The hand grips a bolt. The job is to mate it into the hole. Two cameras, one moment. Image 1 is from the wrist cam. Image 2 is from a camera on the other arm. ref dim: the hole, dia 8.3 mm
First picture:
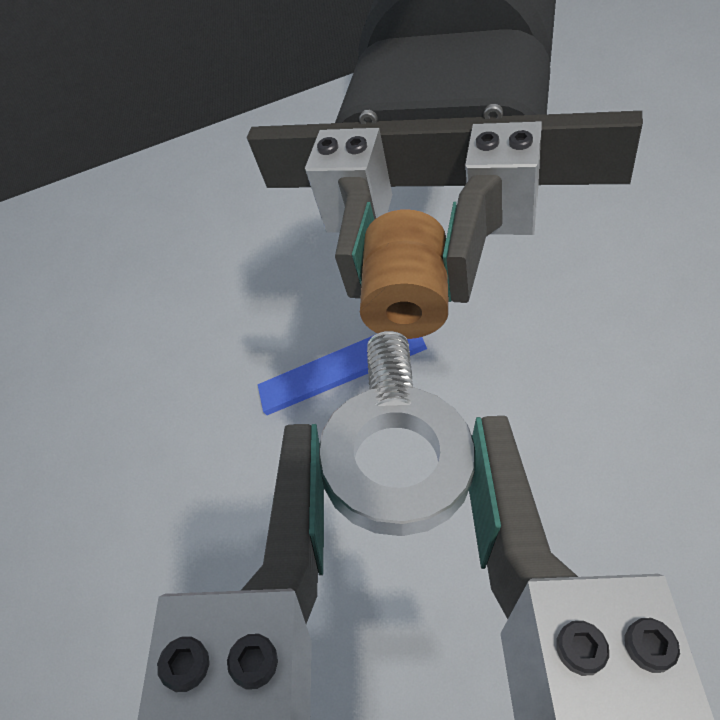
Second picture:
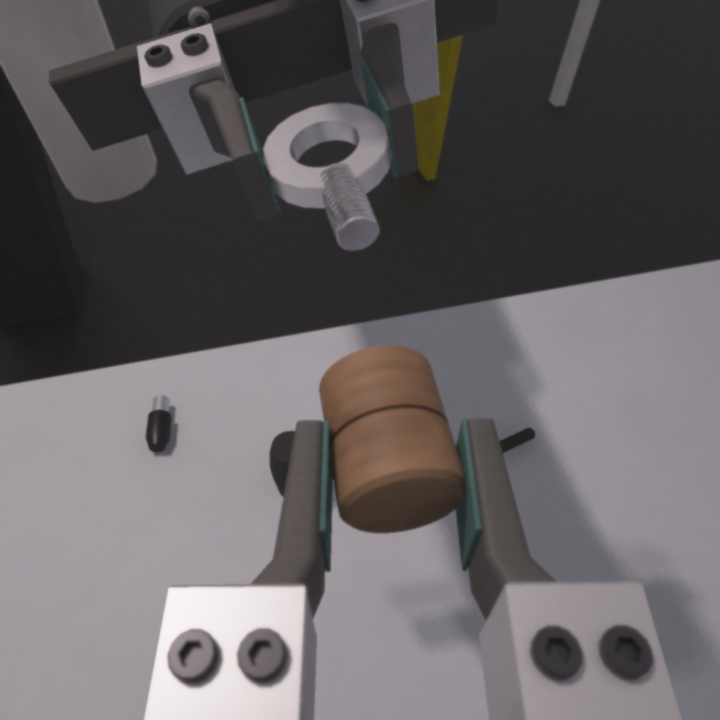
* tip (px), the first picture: (387, 344)
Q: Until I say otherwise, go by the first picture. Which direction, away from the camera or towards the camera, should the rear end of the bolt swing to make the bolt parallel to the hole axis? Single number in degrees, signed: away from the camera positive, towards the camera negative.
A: +5
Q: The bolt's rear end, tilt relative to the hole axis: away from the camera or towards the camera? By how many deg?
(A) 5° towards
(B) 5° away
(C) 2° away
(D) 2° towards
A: A
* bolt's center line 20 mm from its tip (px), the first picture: (394, 435)
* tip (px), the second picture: (358, 235)
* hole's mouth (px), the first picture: (403, 313)
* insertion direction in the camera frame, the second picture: [0.17, 0.77, -0.62]
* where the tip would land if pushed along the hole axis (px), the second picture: (380, 319)
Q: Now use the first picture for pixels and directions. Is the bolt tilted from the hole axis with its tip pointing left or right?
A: left
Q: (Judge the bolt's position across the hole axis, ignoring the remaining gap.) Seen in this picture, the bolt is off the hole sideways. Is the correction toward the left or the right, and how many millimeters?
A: Toward the right, 3.2 mm
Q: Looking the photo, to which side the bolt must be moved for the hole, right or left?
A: Right
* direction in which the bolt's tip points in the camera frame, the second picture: [0.26, 0.79, -0.55]
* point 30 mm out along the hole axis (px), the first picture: (402, 430)
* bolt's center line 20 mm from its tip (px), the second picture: (331, 165)
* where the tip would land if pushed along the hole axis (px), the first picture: (390, 263)
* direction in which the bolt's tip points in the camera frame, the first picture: [-0.03, -0.78, 0.63]
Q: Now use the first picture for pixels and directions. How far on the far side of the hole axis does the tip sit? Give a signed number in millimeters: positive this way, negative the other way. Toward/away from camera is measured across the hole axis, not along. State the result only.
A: -16.2
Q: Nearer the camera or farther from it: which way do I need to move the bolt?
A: Farther from it.
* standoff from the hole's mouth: 20.4 mm
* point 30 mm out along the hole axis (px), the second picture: (349, 268)
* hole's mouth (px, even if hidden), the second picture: (375, 382)
